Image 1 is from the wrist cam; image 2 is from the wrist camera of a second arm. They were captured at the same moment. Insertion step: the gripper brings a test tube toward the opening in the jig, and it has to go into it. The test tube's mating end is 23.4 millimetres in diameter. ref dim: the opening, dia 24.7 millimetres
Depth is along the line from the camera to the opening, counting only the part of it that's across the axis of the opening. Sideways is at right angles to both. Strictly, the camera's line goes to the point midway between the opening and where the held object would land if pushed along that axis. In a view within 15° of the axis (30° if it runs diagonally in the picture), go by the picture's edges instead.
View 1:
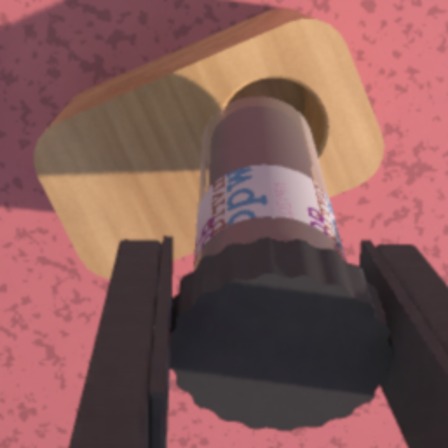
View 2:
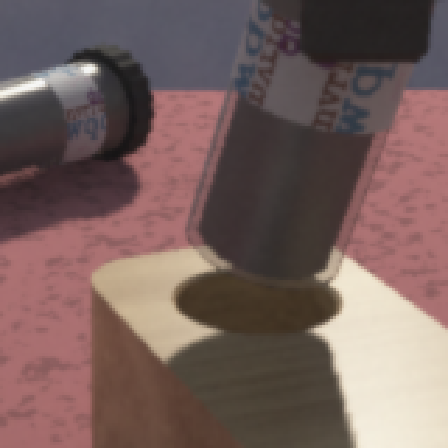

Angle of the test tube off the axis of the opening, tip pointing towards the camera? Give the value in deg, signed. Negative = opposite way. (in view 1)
+11

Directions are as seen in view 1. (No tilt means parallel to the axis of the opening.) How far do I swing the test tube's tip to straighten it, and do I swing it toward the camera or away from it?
11°, away from the camera

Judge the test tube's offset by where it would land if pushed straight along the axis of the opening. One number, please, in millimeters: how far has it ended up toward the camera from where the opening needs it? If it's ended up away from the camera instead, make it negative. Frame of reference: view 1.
+2.2 mm

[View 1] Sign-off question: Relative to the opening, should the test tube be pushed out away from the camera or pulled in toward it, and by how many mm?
Out away from the camera, 2.2 mm

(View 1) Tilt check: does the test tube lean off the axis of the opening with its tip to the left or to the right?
Right

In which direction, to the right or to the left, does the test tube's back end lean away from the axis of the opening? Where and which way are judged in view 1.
Left

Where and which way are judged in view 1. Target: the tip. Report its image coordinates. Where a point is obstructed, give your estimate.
(256, 142)

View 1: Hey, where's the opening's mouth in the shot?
(272, 129)

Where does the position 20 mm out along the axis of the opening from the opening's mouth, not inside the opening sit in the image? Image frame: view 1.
(288, 159)

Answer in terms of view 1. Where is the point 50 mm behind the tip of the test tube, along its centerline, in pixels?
(276, 346)

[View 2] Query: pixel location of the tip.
(259, 254)

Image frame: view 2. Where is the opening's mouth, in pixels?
(256, 299)

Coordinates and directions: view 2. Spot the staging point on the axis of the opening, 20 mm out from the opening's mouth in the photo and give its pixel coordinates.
(261, 176)

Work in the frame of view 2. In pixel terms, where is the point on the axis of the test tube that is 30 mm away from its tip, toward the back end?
(321, 67)

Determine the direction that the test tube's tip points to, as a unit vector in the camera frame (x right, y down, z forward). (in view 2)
[-0.19, 0.84, 0.50]

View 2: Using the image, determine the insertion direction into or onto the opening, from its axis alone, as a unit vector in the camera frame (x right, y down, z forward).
[0.04, 0.90, 0.43]

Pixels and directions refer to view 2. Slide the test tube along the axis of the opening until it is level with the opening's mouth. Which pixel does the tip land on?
(256, 312)

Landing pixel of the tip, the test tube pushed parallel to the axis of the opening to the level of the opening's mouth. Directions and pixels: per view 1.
(251, 129)
